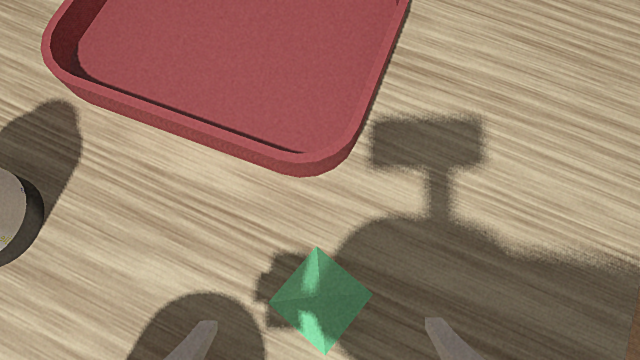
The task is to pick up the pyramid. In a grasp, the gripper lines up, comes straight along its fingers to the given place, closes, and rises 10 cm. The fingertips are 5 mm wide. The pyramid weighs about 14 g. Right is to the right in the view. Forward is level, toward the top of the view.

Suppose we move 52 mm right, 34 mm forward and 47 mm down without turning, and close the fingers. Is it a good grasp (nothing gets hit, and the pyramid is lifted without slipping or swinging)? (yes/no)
no

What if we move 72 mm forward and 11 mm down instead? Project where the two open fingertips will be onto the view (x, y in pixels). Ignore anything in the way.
(236, 157) and (406, 155)

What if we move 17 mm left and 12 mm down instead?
(182, 324) and (375, 322)
